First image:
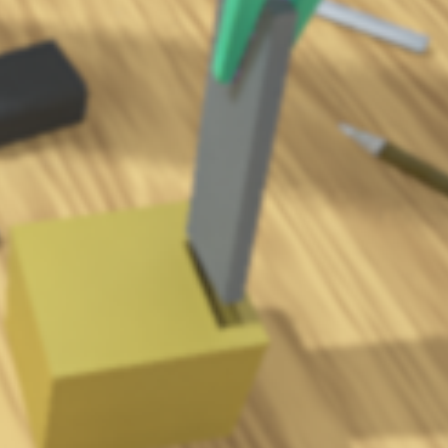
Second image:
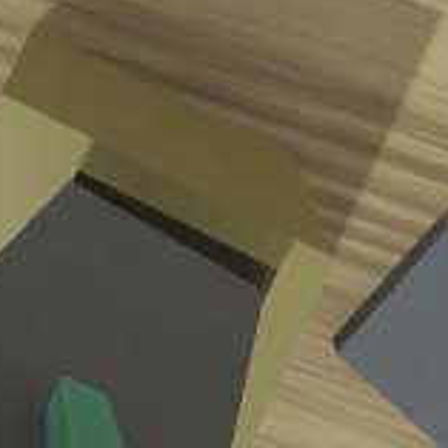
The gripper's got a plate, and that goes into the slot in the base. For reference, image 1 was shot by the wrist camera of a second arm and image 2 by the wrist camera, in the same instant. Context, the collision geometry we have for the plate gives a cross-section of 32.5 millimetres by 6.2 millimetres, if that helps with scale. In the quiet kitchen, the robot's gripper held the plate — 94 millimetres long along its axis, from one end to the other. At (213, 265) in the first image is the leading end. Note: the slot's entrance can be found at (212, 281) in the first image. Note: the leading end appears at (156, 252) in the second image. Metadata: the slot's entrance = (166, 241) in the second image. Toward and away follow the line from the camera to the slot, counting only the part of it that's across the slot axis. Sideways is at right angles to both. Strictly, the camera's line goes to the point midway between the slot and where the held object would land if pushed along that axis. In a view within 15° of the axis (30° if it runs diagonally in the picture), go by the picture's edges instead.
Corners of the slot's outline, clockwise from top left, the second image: (77, 169), (278, 270), (257, 315), (57, 214)
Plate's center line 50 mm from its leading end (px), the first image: (235, 129)
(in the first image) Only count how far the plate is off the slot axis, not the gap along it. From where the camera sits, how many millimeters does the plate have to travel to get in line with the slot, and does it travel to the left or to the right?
1 mm, to the right
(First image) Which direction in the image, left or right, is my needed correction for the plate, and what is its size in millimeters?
Right, 1 mm
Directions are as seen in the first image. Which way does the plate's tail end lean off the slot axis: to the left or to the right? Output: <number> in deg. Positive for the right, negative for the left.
-6
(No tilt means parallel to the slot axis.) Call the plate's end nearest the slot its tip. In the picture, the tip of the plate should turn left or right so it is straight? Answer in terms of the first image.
left
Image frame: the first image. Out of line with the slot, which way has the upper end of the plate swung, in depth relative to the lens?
Away from the lens
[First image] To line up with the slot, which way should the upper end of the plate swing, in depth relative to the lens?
Toward the lens
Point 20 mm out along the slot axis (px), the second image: (169, 294)
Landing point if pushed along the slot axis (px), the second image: (156, 238)
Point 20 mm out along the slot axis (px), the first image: (225, 240)
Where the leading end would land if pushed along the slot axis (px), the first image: (209, 277)
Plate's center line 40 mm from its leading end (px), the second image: (104, 349)
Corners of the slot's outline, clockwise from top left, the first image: (182, 240), (206, 237), (243, 325), (218, 329)
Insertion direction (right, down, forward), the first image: [-0.01, 0.63, 0.78]
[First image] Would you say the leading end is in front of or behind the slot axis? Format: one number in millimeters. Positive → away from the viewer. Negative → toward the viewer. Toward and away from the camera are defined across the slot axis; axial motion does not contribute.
+1
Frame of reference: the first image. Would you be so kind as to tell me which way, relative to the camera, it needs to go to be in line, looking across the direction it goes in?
Toward the camera
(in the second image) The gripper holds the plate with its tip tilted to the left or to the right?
The tip is tilted to the right.
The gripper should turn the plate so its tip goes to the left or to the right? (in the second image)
So the tip goes to the left.
